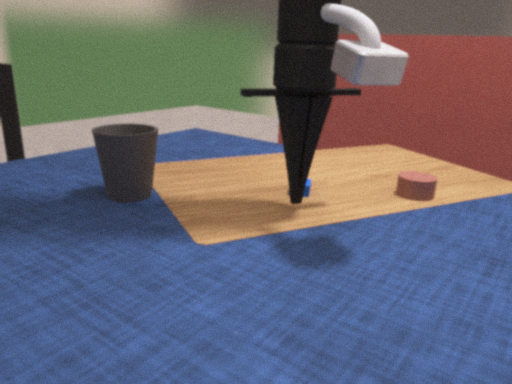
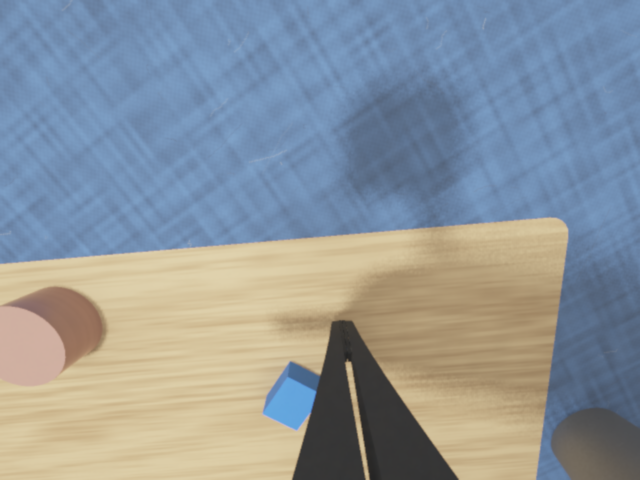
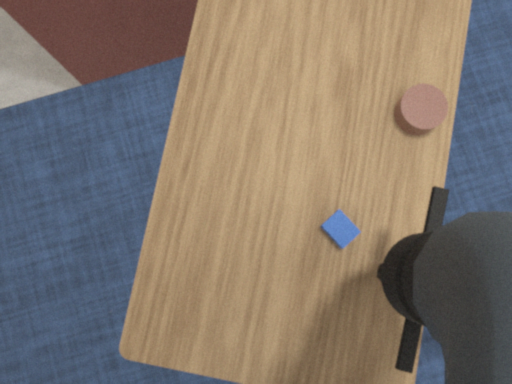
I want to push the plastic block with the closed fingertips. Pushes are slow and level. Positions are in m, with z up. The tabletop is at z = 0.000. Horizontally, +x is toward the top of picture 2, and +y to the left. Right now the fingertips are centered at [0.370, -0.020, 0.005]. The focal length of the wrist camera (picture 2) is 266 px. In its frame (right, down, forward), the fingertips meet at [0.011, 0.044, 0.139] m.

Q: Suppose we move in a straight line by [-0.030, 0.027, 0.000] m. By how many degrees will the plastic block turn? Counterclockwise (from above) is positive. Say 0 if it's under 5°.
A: 20
